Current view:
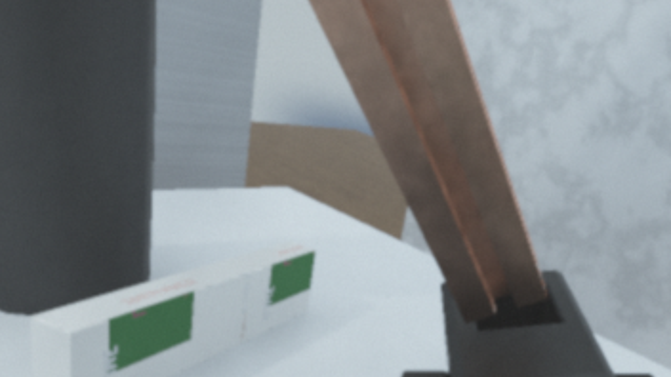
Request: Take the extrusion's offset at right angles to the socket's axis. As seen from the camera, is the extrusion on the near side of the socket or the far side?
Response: near
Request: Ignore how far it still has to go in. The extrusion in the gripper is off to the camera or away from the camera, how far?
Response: To the camera, 3.0 mm.
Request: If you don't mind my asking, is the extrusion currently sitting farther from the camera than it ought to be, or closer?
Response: closer
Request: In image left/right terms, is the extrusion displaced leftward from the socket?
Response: Yes
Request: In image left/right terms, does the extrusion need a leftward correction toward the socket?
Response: No
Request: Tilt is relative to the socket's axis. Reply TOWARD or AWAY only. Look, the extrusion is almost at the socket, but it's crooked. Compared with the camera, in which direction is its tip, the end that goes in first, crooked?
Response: AWAY
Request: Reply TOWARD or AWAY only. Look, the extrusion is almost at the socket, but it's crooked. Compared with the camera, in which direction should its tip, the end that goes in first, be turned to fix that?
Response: TOWARD
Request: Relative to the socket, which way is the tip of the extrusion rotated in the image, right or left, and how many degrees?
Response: Right, 15.2 degrees
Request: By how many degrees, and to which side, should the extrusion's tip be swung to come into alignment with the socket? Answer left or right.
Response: 15.2 degrees, left
